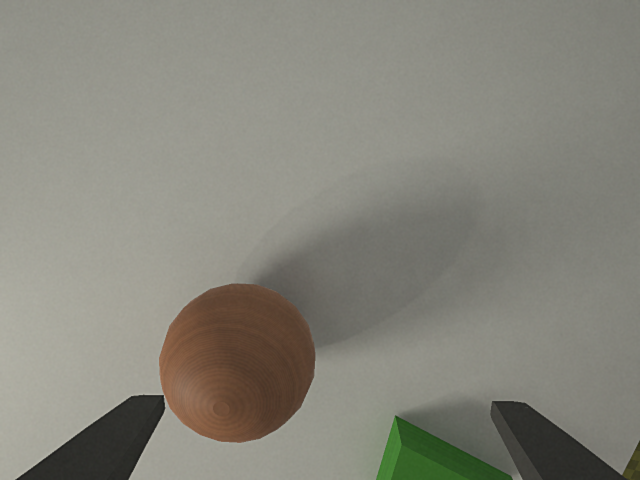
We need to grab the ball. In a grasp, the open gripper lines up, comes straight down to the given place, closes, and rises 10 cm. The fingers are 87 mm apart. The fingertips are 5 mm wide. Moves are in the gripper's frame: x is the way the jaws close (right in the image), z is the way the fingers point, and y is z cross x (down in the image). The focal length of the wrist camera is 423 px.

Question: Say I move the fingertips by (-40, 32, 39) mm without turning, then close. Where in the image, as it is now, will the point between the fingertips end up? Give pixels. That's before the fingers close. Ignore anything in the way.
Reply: (221, 409)

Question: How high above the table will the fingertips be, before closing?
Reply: 68 mm

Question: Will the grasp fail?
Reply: Yes.
